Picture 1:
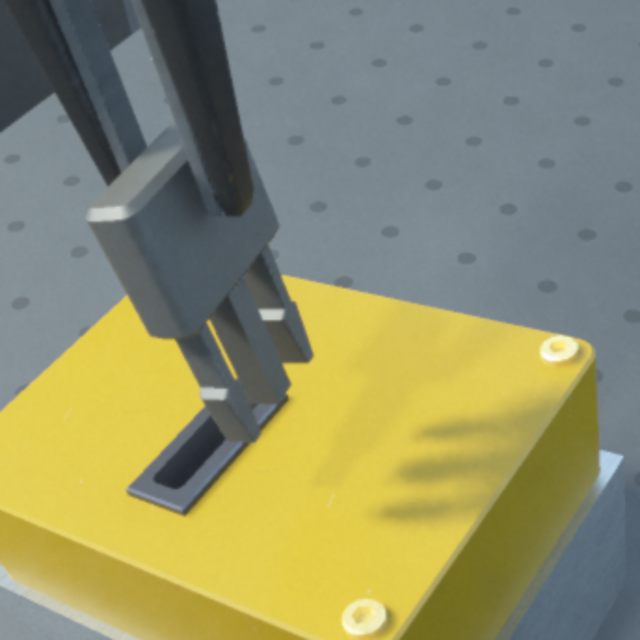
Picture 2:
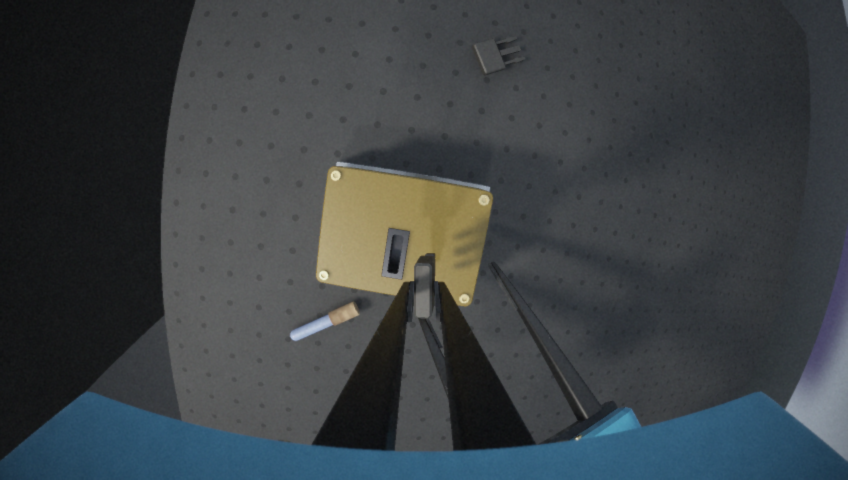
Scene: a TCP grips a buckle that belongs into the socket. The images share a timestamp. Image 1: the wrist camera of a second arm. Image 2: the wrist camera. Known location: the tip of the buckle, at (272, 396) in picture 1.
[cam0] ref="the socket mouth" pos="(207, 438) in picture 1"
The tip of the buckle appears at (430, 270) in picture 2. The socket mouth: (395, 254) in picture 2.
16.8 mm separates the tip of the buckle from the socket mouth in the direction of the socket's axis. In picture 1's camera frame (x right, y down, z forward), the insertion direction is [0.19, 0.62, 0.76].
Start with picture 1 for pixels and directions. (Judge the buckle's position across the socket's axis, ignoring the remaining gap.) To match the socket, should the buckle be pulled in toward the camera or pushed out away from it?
Pushed out

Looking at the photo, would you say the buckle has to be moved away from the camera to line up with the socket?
Yes

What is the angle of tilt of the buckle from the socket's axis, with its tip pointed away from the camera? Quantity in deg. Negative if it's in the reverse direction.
-5

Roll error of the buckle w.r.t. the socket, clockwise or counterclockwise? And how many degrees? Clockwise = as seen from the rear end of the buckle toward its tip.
10° counterclockwise

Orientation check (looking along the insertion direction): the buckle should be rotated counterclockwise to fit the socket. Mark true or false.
False

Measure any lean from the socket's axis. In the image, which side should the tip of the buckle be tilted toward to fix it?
Left

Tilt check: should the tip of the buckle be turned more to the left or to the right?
left

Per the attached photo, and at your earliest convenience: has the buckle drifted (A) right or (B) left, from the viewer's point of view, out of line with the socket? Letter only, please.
A

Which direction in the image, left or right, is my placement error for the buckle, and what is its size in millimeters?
Right, 11.7 mm
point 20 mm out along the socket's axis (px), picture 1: (165, 343)
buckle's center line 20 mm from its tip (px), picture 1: (216, 276)
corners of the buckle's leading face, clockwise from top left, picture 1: (287, 354), (315, 354), (255, 443), (226, 441)
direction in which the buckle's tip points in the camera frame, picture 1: [0.29, 0.66, 0.70]
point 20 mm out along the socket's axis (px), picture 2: (392, 263)
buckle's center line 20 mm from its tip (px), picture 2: (426, 281)
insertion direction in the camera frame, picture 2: [0.00, -0.19, 0.98]
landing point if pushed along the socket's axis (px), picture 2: (430, 263)
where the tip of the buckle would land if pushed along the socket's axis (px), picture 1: (301, 478)
